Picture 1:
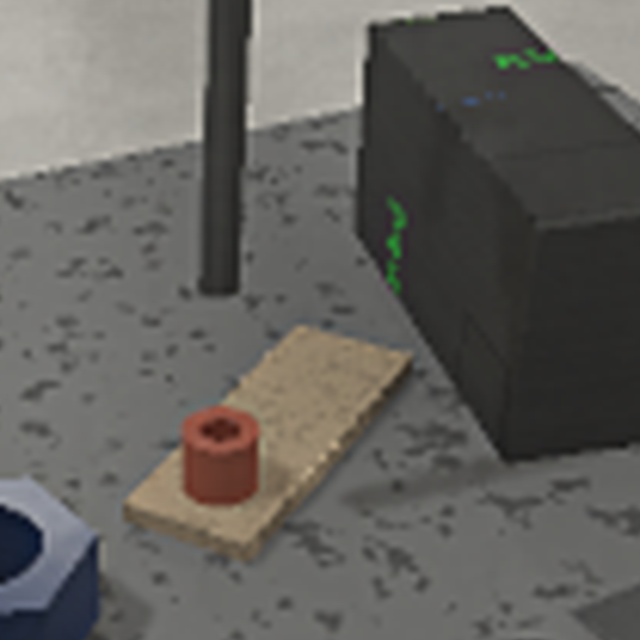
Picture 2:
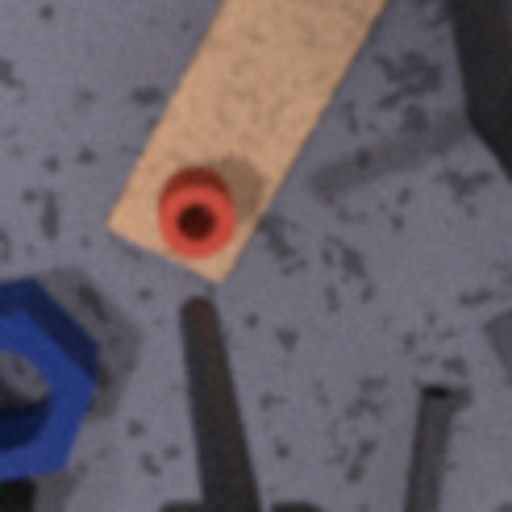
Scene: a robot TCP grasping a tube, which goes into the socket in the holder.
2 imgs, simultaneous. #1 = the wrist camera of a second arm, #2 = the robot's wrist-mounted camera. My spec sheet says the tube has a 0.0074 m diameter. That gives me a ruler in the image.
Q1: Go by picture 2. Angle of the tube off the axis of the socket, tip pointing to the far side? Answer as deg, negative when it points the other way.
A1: +6.5

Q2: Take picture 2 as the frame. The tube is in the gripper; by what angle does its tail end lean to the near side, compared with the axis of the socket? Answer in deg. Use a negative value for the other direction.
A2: +6.5

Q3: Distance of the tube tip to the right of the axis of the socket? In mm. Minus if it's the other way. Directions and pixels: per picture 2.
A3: -1.0

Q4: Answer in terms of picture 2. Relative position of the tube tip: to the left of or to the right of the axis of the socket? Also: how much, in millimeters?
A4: Left, 1.0 mm

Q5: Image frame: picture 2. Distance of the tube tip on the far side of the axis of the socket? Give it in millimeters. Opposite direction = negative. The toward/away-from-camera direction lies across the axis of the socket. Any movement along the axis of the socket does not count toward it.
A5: +5.1

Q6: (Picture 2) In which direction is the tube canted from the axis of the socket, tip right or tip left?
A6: Left

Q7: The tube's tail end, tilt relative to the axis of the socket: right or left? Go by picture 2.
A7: Right
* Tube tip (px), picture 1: [218, 290]
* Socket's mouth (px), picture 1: [220, 428]
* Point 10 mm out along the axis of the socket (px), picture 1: [221, 386]
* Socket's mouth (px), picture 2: [197, 222]
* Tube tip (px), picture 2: [198, 314]
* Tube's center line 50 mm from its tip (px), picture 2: [216, 418]
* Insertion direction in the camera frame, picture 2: [0.00, -0.41, 0.91]
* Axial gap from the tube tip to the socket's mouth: 34.1 mm
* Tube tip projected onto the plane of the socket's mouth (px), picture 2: [193, 246]
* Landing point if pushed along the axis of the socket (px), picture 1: [216, 444]

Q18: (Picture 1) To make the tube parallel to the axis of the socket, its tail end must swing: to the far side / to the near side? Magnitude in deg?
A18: Near side, 6.6 deg

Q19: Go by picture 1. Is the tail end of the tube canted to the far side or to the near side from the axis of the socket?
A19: Far side
